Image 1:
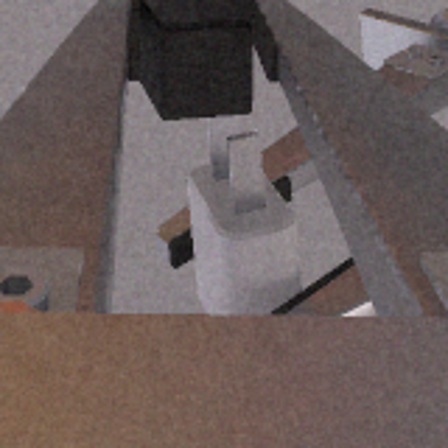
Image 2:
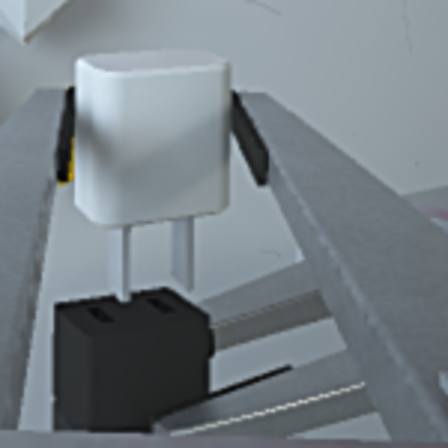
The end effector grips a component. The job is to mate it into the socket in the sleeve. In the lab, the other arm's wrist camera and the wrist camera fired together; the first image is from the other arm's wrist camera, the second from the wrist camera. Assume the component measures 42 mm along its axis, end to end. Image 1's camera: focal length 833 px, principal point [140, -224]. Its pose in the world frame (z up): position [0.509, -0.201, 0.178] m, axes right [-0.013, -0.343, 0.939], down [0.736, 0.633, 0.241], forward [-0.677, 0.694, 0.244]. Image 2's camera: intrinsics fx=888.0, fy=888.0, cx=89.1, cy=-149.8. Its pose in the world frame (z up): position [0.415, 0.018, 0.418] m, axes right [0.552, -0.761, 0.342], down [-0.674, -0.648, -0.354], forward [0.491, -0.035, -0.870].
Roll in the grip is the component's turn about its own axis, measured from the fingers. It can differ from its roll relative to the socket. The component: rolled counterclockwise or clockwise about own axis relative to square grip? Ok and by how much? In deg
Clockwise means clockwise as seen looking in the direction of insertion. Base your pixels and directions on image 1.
Counterclockwise, 22°
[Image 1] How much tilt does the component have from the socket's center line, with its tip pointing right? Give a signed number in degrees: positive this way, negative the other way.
-6
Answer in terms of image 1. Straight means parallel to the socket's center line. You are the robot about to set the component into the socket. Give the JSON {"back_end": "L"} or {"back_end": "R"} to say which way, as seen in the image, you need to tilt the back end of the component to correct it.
{"back_end": "L"}
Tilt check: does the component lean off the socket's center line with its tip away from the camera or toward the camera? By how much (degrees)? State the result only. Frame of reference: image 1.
Toward, 4°
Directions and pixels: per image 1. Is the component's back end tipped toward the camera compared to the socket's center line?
No
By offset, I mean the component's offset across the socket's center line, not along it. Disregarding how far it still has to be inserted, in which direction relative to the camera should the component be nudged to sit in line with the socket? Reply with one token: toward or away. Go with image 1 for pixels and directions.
toward
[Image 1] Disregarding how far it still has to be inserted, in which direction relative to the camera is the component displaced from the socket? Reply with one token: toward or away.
away
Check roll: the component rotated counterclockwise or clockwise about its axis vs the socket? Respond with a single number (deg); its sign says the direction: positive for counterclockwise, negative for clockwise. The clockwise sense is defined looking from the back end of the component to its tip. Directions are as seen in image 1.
-2
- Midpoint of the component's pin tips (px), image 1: [231, 120]
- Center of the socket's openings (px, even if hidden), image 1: [190, 91]
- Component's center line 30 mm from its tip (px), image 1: [244, 263]
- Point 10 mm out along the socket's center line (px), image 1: [190, 142]
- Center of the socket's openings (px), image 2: [130, 310]
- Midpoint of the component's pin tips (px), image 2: [150, 289]
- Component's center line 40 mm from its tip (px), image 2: [153, 68]
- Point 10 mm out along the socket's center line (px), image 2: [130, 254]
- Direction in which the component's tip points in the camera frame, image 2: [-0.01, 1.00, -0.02]
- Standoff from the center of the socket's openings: 6.3 mm
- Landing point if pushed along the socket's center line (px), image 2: [150, 326]
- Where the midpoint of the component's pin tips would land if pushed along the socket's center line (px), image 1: [231, 88]
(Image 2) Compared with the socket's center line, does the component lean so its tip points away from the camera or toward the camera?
Away
